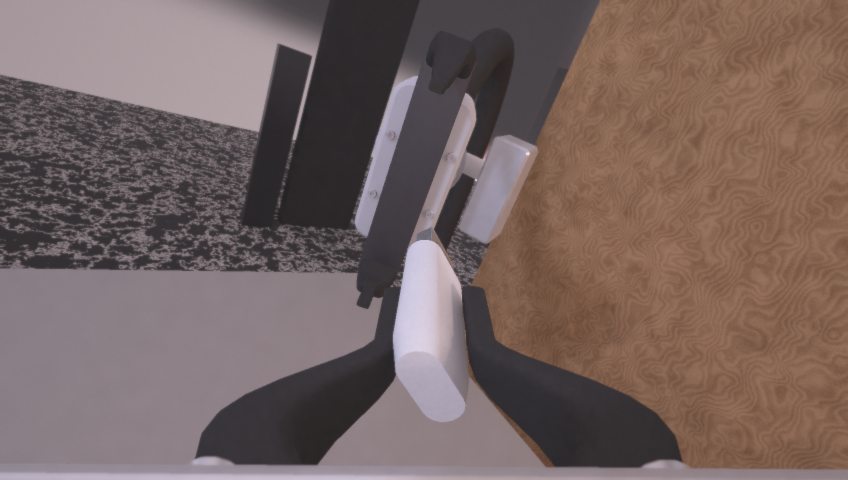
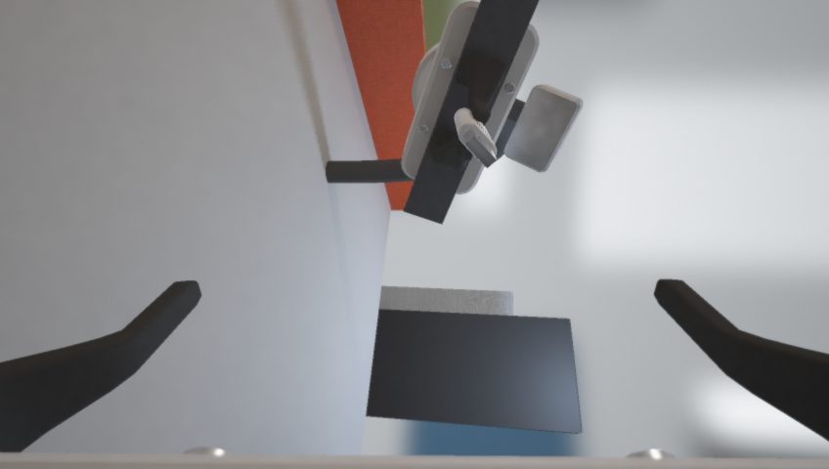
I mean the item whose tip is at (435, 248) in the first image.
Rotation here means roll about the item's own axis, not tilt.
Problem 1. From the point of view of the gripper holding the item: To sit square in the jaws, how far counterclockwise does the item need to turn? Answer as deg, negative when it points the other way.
-27
